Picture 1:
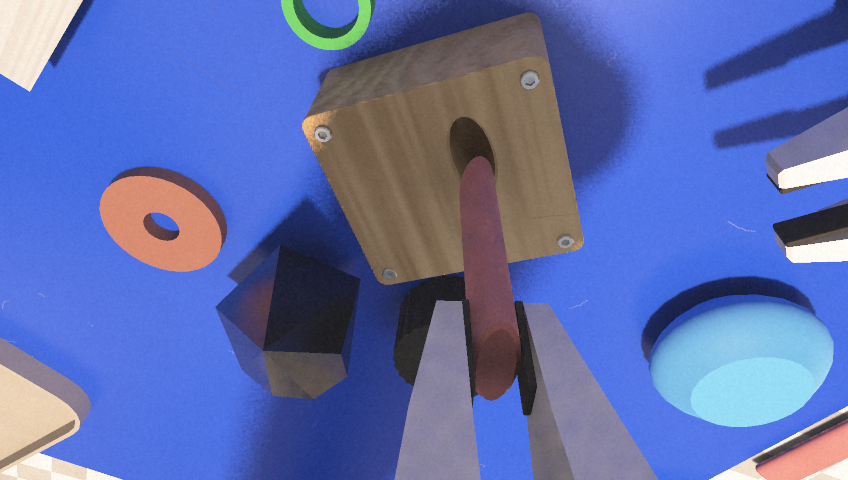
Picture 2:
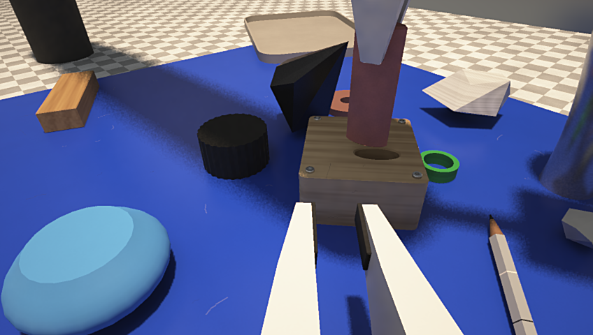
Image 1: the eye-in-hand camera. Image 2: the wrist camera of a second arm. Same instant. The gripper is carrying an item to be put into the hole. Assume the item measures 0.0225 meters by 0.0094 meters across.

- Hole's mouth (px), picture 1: (472, 157)
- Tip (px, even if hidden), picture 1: (476, 190)
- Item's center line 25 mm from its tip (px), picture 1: (482, 246)
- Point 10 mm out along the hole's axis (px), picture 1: (471, 176)
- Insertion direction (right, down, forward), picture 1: [0.08, -0.63, 0.77]
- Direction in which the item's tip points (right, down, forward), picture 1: [0.01, -0.61, 0.79]
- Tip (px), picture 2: (365, 141)
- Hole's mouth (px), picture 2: (376, 153)
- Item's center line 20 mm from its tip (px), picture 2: (370, 109)
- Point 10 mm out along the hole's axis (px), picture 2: (379, 137)
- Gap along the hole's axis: 6.9 mm
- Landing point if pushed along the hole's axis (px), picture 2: (364, 152)
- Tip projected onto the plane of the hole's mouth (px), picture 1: (476, 176)
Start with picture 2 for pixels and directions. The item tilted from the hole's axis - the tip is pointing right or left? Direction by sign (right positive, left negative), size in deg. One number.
-1.0
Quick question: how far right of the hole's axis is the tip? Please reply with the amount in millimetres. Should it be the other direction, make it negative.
-6.6
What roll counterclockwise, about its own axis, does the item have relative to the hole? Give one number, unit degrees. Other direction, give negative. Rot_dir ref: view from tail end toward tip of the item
-19.2
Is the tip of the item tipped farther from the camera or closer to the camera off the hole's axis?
Farther
